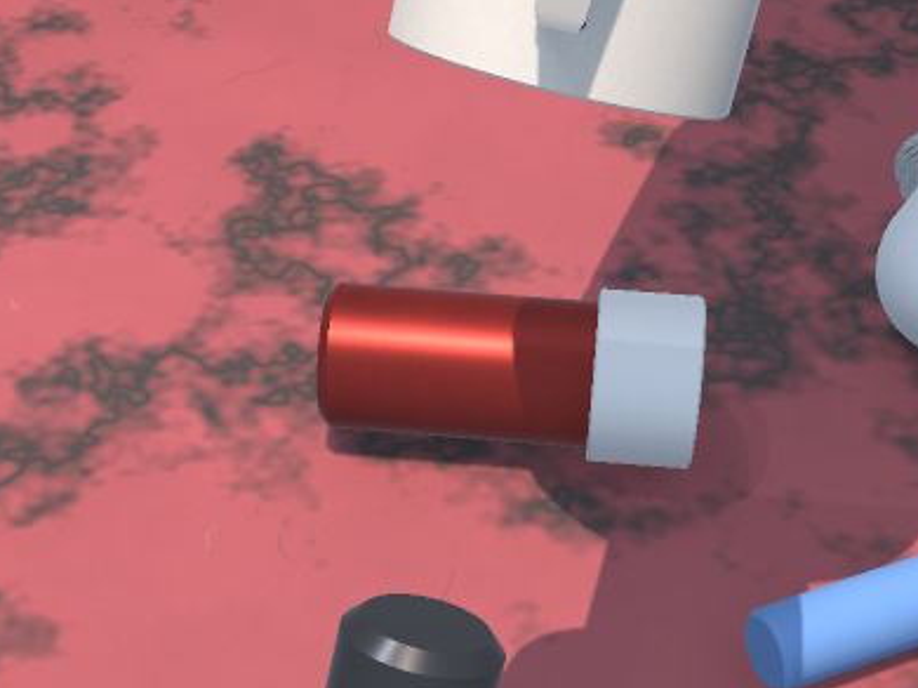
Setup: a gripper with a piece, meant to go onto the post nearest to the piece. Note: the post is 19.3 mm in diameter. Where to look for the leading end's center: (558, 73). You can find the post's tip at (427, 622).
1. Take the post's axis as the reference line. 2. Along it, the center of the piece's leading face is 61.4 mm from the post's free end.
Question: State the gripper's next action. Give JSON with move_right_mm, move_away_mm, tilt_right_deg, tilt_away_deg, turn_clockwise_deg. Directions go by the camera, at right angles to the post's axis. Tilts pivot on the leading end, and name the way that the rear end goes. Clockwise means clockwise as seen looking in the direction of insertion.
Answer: {"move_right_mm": 0.0, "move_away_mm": 0.0, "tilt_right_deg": 0, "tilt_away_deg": 0, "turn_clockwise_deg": 0}
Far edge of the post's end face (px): (433, 598)
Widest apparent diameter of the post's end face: 135 px
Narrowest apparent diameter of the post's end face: 52 px
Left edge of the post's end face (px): (361, 607)
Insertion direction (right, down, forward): [-0.22, 0.90, 0.37]
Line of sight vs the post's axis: 67°
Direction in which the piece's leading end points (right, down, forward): [-0.22, 0.90, 0.37]
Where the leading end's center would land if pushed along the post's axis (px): (426, 622)
